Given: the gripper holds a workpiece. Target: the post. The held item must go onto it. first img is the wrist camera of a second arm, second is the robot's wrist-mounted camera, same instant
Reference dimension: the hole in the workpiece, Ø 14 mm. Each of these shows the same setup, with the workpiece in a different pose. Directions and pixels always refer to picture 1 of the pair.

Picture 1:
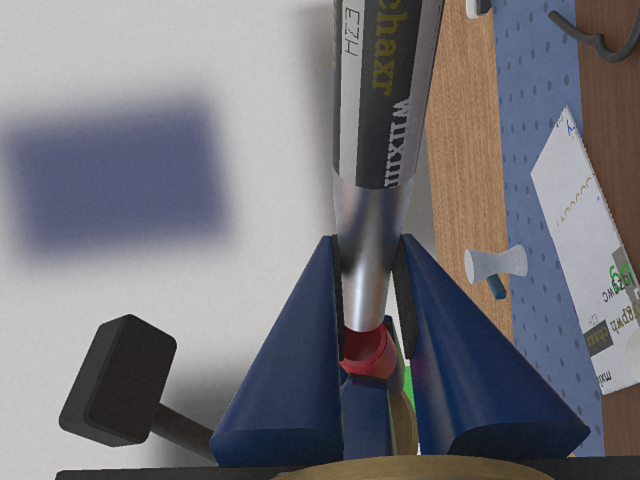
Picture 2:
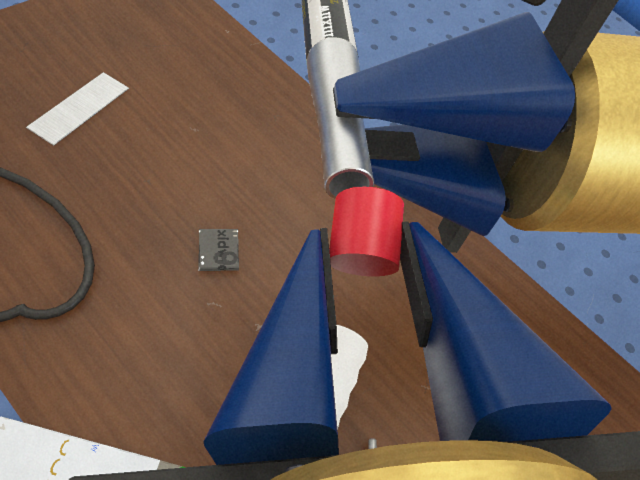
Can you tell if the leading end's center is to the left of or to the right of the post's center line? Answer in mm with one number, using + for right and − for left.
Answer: -0.6

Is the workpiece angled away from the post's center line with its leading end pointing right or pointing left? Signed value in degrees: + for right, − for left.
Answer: -15.3

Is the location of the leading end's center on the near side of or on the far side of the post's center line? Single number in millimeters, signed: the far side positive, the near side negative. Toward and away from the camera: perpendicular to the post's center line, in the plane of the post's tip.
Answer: -4.6

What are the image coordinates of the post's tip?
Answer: (361, 312)

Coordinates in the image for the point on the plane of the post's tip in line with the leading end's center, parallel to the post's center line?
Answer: (358, 325)

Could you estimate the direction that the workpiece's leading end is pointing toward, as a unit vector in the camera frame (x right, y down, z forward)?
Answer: [-0.30, -0.51, -0.80]

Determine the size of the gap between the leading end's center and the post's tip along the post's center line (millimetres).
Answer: 6.5 mm

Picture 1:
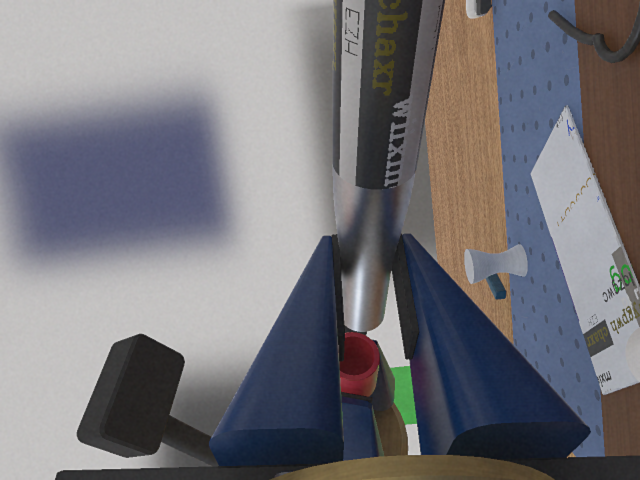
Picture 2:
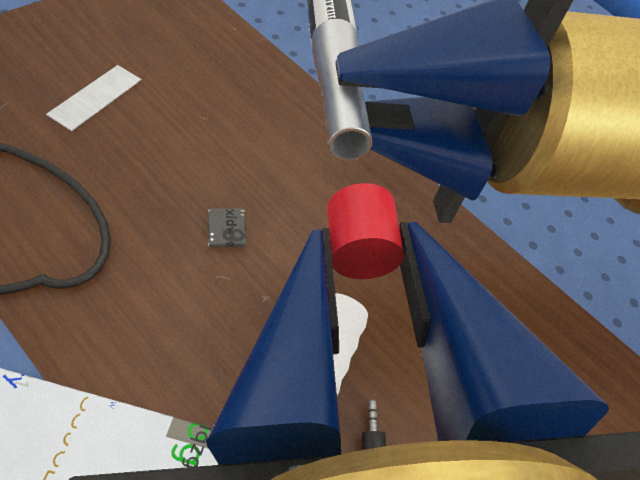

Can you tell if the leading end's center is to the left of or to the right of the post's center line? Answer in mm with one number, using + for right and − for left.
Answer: -1.5

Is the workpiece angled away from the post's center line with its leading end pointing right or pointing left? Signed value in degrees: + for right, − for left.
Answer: 0.0

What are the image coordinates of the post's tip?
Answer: (361, 312)

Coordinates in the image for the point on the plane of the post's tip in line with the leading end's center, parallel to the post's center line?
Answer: (356, 312)

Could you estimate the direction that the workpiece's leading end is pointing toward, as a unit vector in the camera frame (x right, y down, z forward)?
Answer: [-0.02, -0.66, -0.75]

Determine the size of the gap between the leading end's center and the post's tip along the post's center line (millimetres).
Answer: 25.1 mm

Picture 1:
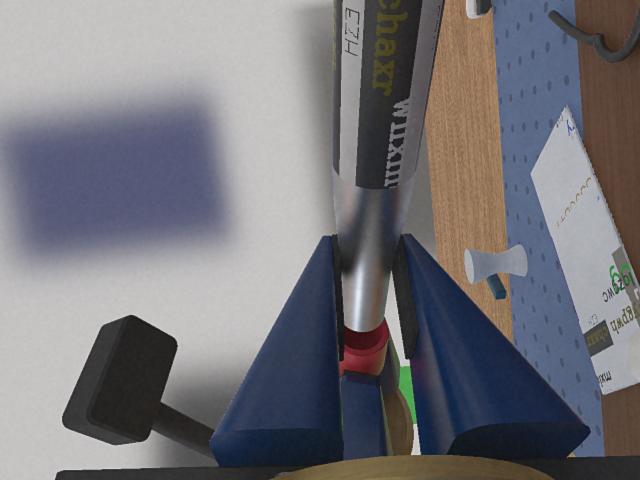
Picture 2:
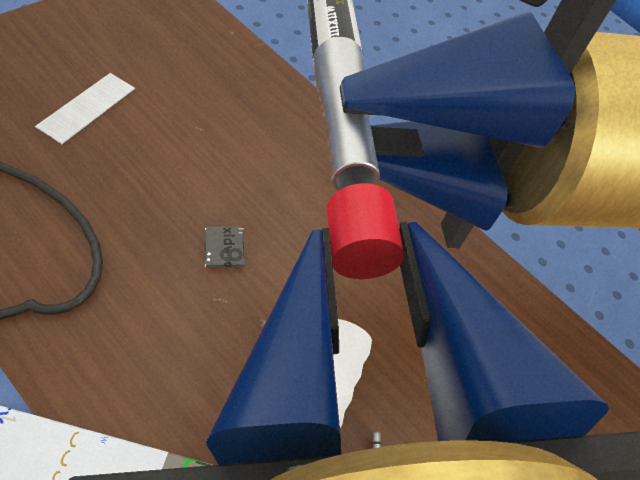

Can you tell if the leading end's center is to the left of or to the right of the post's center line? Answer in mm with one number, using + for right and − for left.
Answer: 0.0

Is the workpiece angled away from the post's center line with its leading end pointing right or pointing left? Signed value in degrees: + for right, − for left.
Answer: 0.0

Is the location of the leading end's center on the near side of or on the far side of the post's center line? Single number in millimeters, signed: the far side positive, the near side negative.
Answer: 0.0

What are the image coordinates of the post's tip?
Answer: (361, 312)

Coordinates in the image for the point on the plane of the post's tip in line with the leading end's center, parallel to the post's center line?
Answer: (361, 312)

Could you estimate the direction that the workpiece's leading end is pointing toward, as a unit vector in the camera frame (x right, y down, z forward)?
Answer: [-0.01, -0.67, -0.74]

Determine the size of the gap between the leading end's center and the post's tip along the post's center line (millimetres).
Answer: 9.2 mm
